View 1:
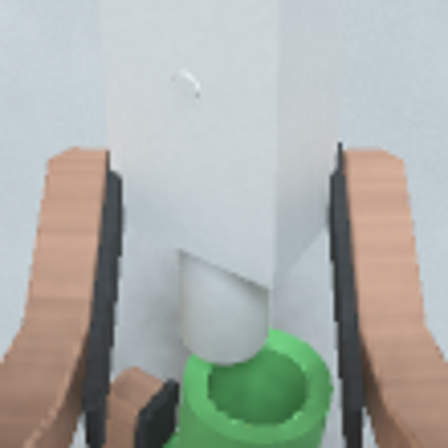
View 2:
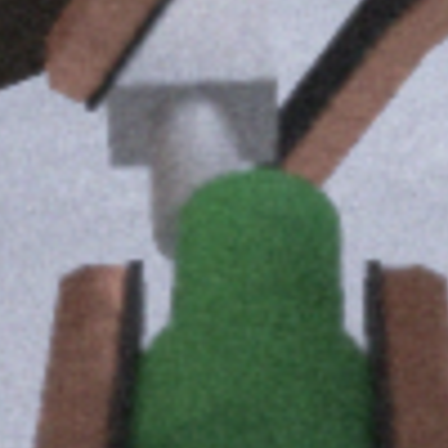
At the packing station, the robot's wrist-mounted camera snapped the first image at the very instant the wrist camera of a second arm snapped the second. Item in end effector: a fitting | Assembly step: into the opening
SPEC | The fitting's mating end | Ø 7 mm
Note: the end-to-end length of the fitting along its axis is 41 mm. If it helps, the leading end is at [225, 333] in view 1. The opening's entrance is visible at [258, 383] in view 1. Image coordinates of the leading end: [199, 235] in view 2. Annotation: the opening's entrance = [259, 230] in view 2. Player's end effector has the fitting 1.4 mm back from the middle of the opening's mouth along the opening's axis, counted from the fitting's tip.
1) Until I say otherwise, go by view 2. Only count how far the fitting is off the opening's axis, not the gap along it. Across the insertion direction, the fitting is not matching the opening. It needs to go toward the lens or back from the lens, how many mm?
Toward the lens, 2 mm.
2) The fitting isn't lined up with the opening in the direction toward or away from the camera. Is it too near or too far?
Too far
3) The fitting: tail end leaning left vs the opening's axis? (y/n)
yes
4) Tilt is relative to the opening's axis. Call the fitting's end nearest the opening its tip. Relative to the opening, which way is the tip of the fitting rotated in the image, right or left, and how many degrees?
Right, 6 degrees
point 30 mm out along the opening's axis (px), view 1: [303, 119]
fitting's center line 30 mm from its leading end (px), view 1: [222, 48]
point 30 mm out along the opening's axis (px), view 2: [266, 5]
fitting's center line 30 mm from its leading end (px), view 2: [184, 11]
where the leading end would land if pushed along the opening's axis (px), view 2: [198, 248]
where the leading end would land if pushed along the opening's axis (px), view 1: [223, 343]
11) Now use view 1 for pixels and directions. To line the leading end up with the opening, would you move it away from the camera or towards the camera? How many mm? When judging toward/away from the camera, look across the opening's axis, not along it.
towards, 4 mm
